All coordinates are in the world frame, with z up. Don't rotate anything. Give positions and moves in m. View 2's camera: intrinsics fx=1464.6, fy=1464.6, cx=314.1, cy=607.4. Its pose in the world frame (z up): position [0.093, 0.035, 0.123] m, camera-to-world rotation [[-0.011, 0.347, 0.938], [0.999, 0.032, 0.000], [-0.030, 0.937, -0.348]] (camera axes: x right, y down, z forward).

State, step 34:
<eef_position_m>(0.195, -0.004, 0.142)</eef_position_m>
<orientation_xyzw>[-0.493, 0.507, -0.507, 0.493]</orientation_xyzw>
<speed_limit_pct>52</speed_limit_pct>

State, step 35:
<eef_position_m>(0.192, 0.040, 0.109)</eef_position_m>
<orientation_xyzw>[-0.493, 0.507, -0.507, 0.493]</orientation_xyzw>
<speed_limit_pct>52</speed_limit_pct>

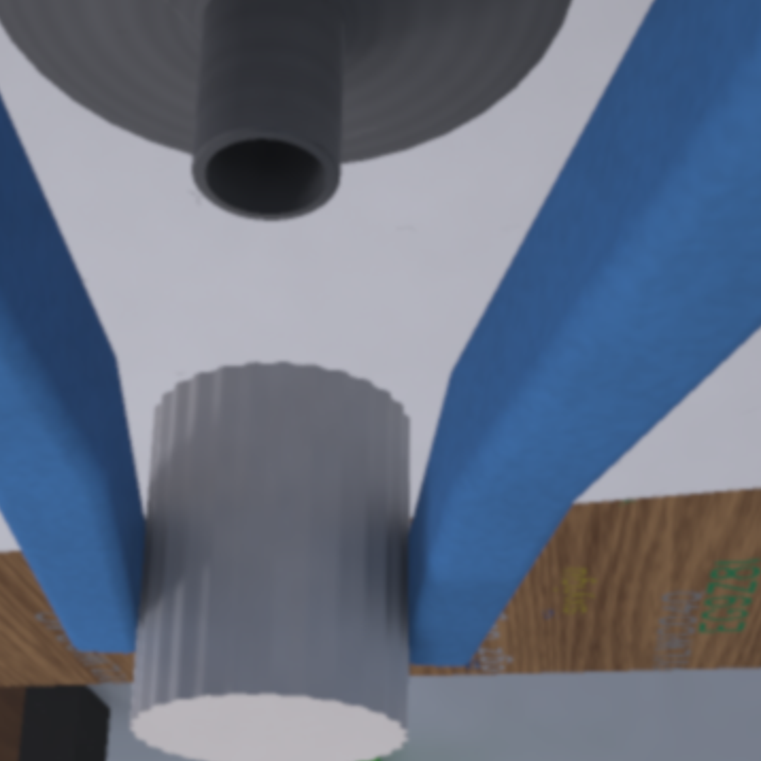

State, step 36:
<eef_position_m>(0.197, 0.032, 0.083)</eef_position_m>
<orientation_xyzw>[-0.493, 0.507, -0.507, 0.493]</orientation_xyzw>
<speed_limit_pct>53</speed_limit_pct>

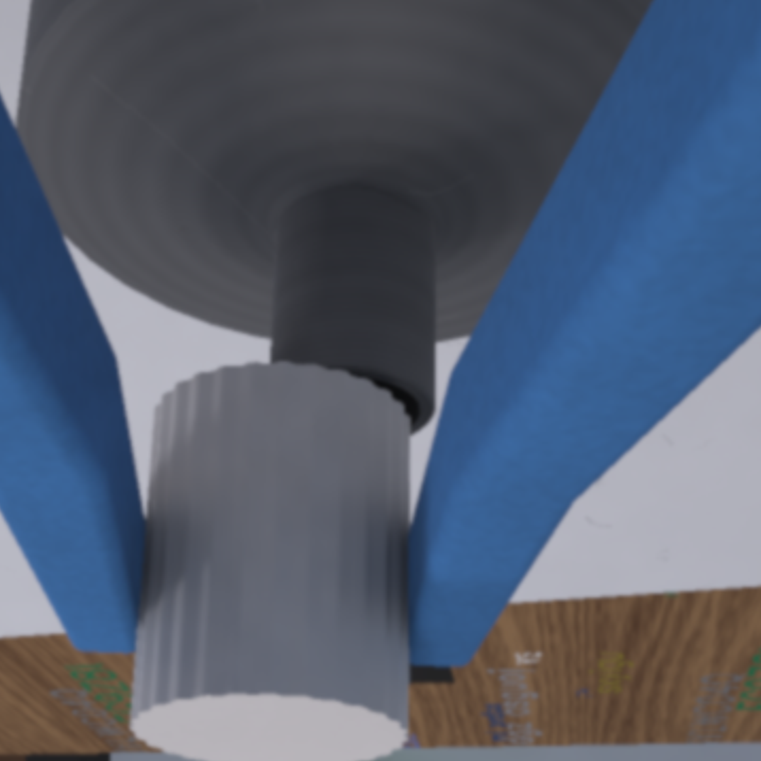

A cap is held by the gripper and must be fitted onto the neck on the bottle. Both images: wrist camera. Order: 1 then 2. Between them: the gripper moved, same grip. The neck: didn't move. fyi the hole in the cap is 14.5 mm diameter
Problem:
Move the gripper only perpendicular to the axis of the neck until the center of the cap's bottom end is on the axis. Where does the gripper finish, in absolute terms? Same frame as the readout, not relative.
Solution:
(0.197, 0.037, 0.083)
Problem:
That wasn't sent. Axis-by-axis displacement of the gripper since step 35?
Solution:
(0.005, -0.008, -0.026)
